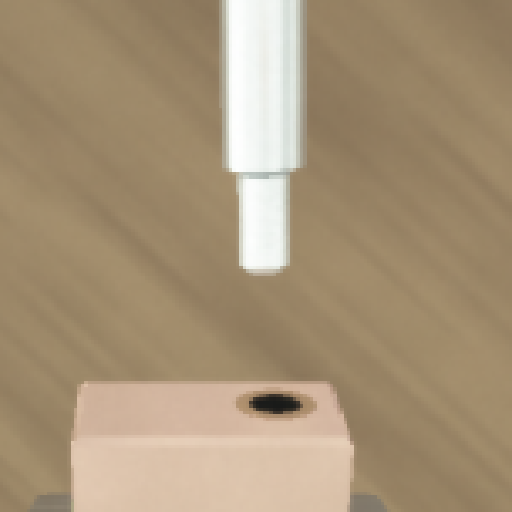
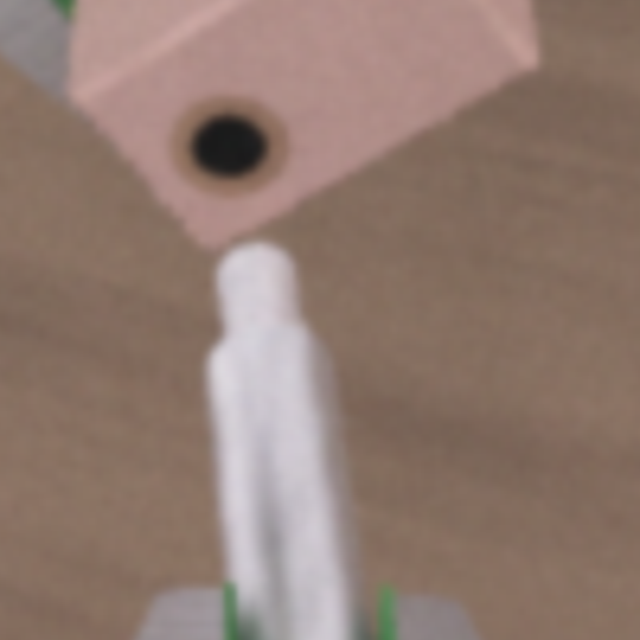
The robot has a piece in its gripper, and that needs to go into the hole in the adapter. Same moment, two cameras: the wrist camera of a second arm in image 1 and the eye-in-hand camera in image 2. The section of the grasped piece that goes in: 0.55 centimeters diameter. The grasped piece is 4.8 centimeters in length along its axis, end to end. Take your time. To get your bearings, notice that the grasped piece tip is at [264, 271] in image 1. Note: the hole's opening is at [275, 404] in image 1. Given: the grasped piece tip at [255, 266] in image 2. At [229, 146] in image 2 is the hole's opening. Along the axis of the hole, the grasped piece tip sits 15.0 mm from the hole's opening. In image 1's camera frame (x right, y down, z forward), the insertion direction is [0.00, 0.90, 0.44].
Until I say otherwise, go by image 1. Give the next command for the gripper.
Swing the piece's back end 2° right and 5° closer to the camera, pivoting on its tip. Shift the piece 1.8 mm right and 0.8 mm closer to the camera. Then slide it straight in.
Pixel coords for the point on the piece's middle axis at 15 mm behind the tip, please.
[263, 127]
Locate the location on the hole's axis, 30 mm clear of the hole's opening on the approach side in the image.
[287, 130]
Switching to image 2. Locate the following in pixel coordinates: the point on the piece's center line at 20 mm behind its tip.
[280, 465]
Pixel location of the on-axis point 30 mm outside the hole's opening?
[226, 406]
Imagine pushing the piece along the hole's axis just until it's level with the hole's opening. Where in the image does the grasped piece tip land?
[255, 144]
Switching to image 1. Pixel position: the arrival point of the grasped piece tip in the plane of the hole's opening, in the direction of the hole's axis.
[259, 401]
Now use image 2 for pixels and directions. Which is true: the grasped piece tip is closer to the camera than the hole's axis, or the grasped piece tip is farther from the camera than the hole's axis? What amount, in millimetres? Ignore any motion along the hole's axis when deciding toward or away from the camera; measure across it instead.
0.2 mm closer
